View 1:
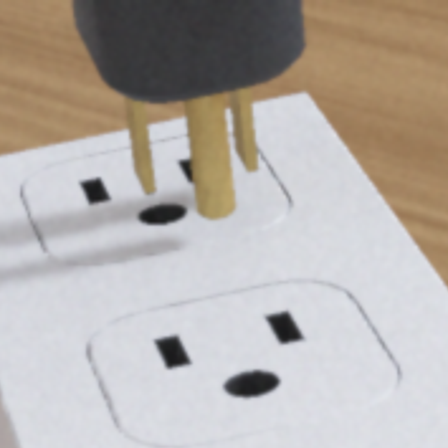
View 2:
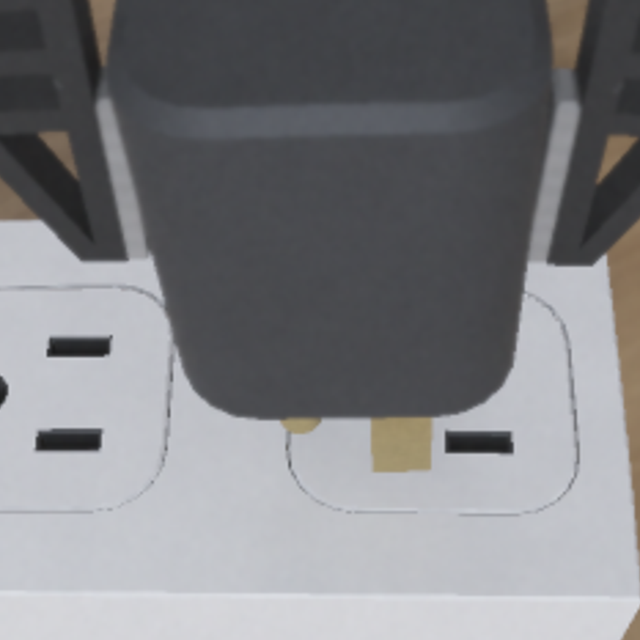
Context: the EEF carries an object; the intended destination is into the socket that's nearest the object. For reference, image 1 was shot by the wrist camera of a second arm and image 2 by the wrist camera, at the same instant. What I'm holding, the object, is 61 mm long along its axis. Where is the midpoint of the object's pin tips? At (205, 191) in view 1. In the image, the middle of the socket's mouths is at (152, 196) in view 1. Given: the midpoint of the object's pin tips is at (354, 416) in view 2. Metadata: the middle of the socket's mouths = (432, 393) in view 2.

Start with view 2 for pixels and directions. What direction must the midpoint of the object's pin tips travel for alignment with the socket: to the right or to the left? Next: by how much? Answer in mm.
Right, 8.6 mm
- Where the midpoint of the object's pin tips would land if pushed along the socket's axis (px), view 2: (353, 430)
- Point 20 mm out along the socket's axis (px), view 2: (445, 293)
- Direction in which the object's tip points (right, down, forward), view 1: [0.13, 0.78, 0.61]
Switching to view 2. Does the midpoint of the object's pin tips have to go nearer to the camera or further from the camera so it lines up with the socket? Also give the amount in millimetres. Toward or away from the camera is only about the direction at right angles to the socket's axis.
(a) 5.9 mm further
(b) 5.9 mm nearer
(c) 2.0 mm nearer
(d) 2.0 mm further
a
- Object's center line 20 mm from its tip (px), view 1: (187, 33)
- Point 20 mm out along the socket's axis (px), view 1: (131, 40)
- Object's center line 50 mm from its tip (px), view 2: (334, 106)
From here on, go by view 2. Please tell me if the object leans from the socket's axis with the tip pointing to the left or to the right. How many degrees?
Right, 3 degrees
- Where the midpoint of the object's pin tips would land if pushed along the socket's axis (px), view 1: (209, 215)
